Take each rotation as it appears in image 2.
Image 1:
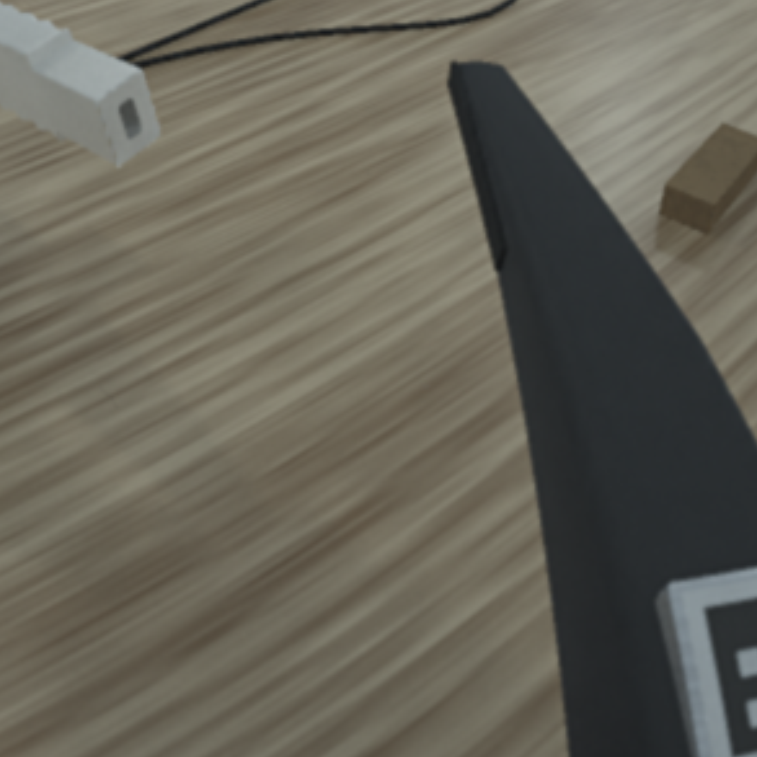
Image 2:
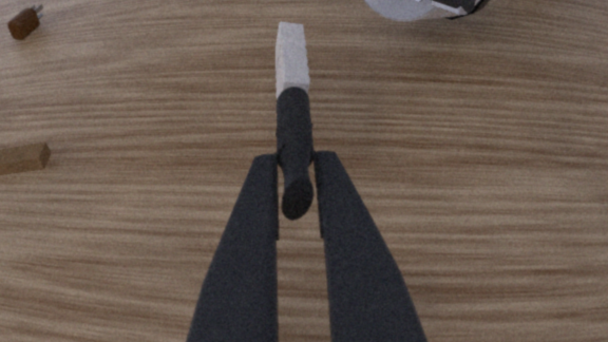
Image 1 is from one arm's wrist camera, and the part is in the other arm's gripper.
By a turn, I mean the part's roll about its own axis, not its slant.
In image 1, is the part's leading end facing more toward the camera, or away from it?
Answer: toward
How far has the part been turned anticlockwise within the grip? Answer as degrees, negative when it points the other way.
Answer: -12
